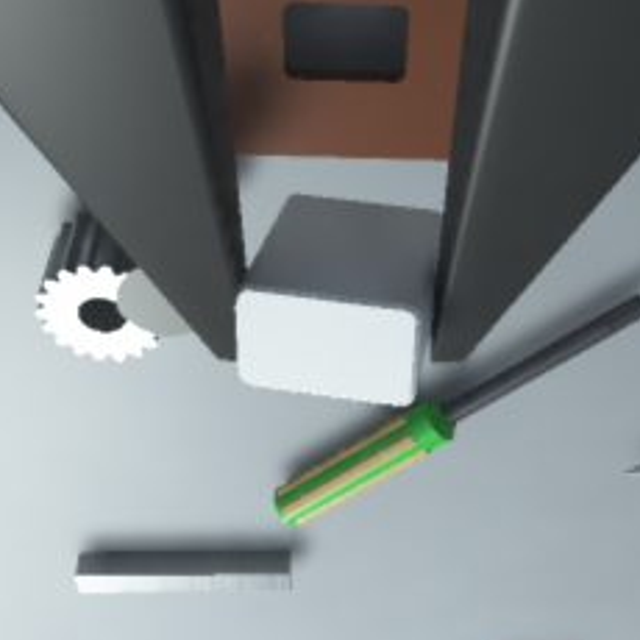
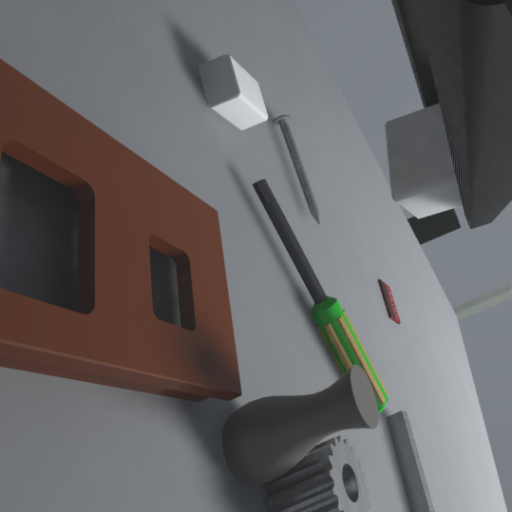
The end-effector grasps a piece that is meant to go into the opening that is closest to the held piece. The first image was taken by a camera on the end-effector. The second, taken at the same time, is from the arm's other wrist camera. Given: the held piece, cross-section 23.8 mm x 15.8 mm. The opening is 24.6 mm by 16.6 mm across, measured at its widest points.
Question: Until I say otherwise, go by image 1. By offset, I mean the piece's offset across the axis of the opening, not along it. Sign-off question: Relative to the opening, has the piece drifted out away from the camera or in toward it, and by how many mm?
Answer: In toward the camera, 4 mm

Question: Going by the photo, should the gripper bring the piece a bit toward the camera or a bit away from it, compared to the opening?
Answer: A bit away from the camera, 4 mm.

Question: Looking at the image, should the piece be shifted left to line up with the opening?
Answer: Yes

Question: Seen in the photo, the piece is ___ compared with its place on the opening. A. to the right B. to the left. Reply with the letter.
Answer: A

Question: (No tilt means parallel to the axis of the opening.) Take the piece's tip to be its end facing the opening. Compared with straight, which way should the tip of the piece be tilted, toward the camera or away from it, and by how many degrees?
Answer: Toward the camera, 11°

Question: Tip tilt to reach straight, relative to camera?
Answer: 11° toward the camera.

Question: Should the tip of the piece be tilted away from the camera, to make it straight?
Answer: No

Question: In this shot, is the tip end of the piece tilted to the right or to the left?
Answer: It's tilted to the right.

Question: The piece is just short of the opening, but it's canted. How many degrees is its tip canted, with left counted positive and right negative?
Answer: -11°

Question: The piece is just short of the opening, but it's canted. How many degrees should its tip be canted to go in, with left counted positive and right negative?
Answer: +11°
